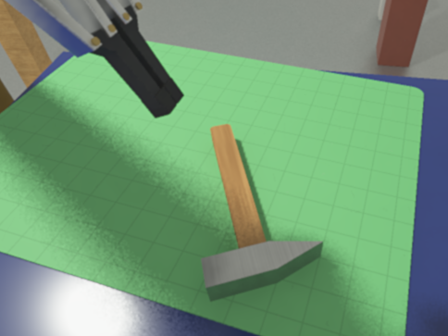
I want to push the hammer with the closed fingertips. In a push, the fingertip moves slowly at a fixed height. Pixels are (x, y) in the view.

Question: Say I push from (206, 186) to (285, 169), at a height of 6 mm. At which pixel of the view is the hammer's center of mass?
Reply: (251, 257)

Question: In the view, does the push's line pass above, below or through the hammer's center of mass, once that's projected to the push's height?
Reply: Above it

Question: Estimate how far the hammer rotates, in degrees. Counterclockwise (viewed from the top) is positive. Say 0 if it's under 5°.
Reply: -37
